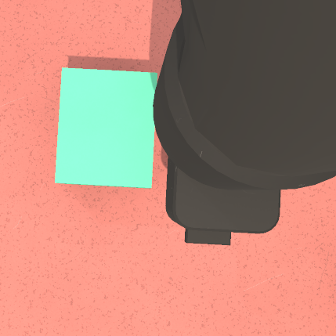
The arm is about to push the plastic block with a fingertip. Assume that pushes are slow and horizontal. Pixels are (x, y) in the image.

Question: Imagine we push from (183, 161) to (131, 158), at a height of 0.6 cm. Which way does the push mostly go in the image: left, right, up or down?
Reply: left

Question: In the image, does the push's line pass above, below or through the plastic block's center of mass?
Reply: Below it

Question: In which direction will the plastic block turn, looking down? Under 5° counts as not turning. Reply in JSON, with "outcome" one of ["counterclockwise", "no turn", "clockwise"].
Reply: {"outcome": "clockwise"}
